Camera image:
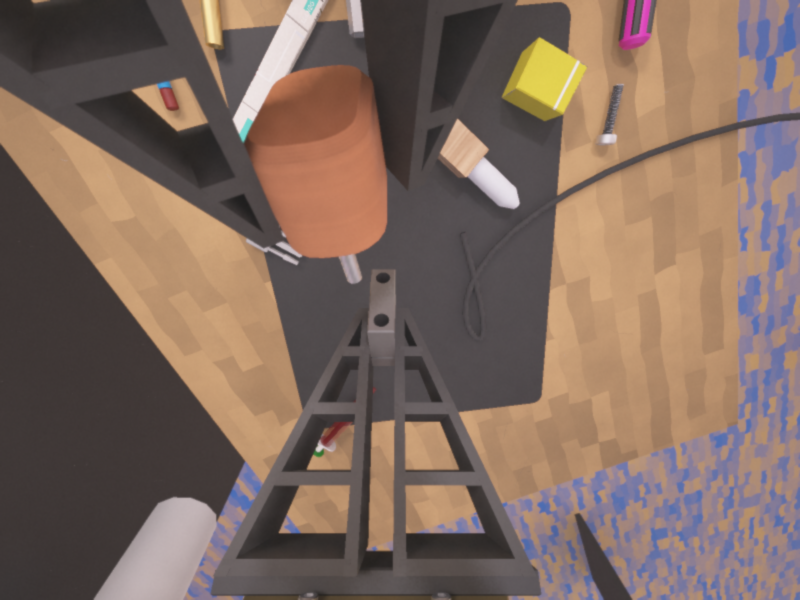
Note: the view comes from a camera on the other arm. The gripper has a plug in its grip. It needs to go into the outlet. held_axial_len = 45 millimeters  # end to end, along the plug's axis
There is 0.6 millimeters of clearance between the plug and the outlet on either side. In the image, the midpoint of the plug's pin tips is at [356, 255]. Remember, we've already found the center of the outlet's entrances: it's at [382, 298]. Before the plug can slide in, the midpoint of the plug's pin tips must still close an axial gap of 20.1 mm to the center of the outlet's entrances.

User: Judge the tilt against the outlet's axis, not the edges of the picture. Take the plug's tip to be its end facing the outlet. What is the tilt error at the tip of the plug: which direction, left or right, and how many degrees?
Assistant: Right, 6°

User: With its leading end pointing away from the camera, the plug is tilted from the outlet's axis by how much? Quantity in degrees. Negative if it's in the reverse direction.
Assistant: -1
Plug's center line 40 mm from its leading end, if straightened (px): [336, 123]

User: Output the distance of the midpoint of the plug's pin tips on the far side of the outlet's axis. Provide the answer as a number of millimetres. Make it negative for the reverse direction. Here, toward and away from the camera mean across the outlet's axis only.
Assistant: 2.4
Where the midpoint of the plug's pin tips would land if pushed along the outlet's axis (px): [362, 294]
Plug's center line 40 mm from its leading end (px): [317, 123]

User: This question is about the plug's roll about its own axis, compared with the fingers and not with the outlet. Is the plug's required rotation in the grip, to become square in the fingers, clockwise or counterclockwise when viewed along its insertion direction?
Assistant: Counterclockwise

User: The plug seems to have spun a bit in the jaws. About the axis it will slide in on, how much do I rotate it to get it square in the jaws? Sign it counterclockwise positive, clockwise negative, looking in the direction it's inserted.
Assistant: 29°
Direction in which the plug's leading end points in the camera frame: [0.10, 0.59, 0.80]
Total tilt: 6°
